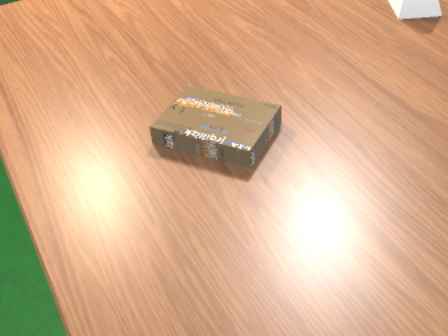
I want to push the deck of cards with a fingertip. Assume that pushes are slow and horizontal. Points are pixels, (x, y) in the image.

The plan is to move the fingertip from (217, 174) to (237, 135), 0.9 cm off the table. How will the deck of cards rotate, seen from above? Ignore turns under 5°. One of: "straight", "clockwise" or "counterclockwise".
counterclockwise
